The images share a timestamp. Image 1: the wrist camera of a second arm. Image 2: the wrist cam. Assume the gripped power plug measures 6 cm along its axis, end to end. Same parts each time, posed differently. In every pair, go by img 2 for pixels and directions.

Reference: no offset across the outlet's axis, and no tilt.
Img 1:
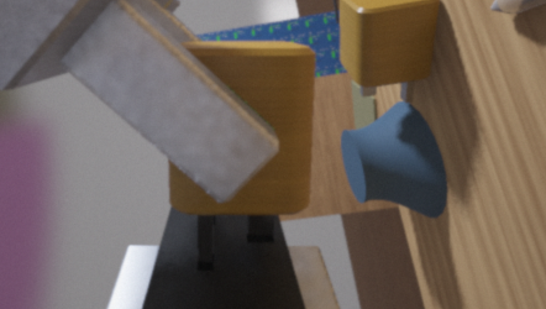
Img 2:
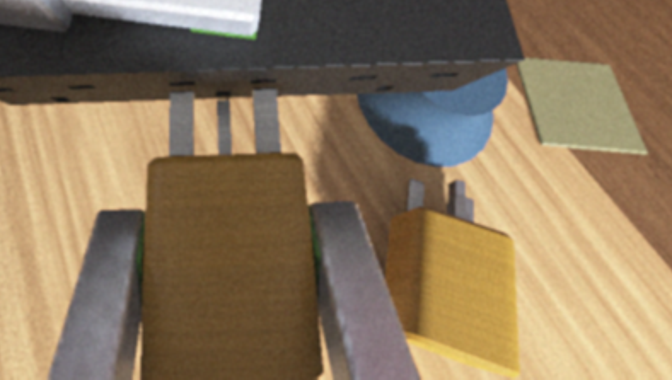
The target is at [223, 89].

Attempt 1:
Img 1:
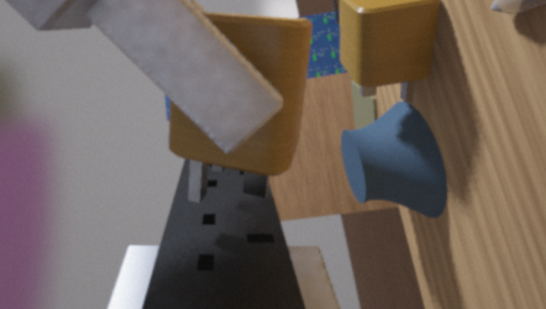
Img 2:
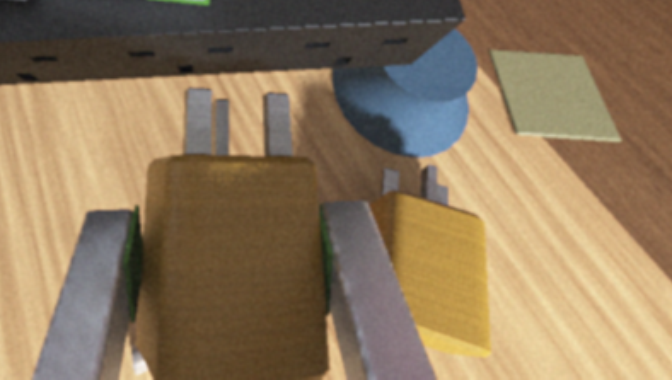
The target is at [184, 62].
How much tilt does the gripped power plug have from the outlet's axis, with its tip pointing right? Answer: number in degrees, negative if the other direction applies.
+3

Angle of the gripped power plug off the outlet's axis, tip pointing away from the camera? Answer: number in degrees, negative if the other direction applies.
-4

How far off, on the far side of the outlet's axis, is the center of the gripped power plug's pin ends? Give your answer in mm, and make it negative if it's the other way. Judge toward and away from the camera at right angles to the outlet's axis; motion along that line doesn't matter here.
-0.9

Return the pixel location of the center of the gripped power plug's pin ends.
[226, 96]

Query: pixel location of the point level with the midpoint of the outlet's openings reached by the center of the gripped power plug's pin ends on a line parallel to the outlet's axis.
[224, 59]

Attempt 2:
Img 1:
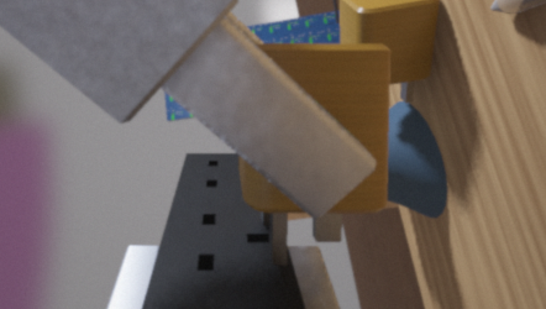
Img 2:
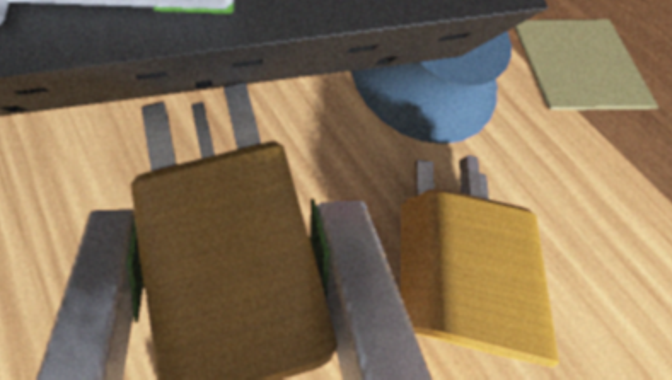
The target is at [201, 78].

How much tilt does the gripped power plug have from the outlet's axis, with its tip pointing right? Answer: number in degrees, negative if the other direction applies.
-6

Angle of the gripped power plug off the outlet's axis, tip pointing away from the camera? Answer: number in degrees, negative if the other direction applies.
0

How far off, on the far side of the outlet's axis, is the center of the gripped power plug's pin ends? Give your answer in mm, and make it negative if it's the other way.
+20.5

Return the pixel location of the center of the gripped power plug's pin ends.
[196, 100]

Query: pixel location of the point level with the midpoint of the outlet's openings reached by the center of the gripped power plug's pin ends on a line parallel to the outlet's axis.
[195, 94]

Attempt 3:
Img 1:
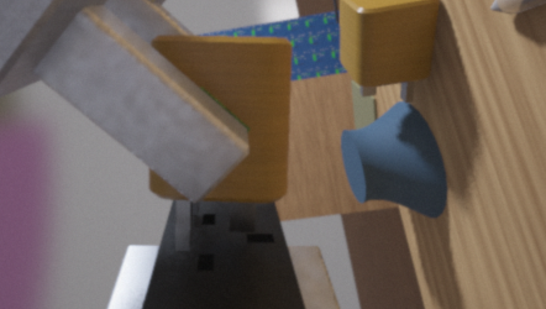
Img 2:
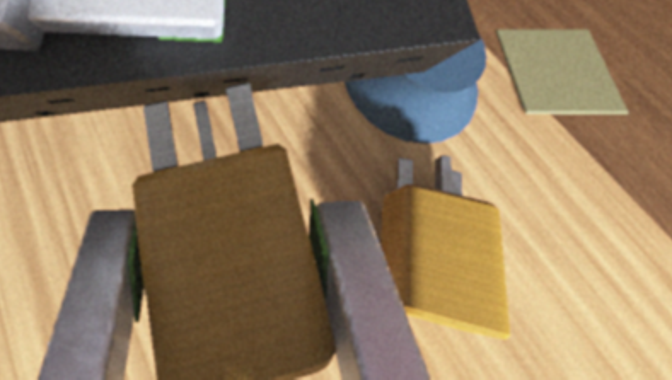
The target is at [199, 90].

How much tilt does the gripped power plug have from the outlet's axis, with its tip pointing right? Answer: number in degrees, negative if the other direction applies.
-6

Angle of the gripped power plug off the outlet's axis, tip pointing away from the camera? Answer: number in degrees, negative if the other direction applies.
-1

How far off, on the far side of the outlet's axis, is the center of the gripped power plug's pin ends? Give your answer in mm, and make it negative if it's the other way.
-6.0

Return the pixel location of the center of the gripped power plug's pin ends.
[198, 99]

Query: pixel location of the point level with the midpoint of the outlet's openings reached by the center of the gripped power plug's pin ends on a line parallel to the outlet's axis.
[197, 87]
